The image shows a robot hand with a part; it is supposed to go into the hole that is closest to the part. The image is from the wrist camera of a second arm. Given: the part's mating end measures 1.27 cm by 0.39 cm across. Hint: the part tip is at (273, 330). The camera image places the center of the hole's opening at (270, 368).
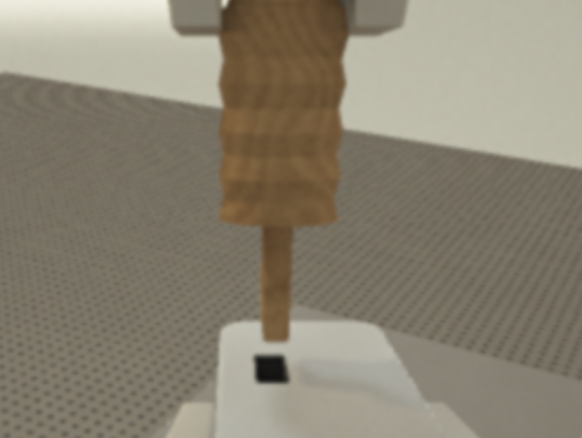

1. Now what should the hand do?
It's lined up and straight, so push it straight in.

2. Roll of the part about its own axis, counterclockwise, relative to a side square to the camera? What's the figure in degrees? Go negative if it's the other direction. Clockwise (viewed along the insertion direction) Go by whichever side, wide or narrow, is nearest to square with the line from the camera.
3
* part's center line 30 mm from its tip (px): (279, 108)
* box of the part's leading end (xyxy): [260, 319, 288, 342]
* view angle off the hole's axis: 71°
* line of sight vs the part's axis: 74°

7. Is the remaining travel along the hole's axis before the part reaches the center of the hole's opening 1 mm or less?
no
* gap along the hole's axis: 6.1 mm
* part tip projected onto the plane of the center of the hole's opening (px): (272, 368)
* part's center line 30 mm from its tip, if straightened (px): (279, 108)
